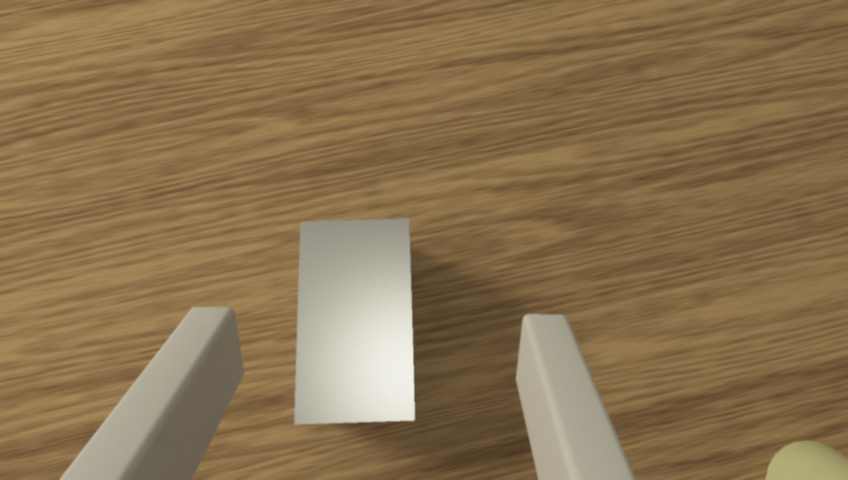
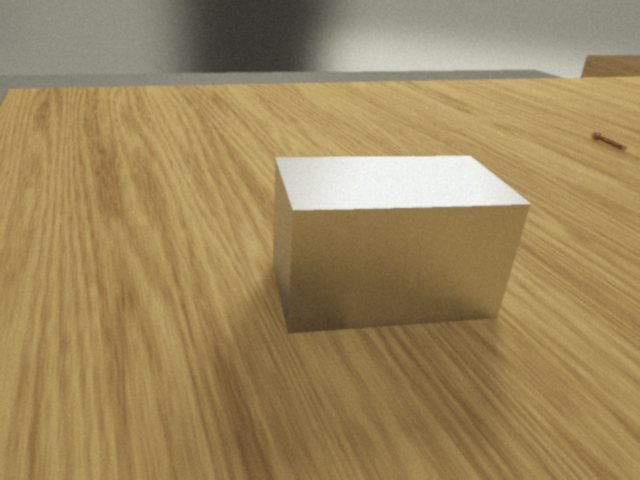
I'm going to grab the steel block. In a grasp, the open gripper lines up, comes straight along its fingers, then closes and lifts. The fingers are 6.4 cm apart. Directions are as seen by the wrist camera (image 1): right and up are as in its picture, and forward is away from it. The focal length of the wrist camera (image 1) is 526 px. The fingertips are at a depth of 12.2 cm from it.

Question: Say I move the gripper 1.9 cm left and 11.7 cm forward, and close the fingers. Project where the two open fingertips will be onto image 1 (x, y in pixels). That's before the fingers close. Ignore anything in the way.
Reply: (289, 290) and (430, 293)

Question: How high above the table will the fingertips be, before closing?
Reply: 1.1 cm

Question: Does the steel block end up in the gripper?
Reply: Yes

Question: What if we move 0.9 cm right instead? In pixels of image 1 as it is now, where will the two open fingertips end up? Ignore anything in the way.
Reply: (279, 340) and (556, 346)

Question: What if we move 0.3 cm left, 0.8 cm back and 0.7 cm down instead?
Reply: (214, 379) and (510, 386)

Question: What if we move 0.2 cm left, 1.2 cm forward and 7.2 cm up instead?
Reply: (248, 47) and (500, 52)

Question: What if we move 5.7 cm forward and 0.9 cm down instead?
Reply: (299, 334) and (488, 338)

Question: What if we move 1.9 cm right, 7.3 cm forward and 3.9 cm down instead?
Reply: (361, 407) and (534, 411)

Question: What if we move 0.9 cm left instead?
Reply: (200, 340) and (477, 346)

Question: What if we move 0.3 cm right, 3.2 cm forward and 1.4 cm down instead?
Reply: (289, 367) and (509, 372)

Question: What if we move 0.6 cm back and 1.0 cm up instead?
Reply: (231, 300) and (523, 306)
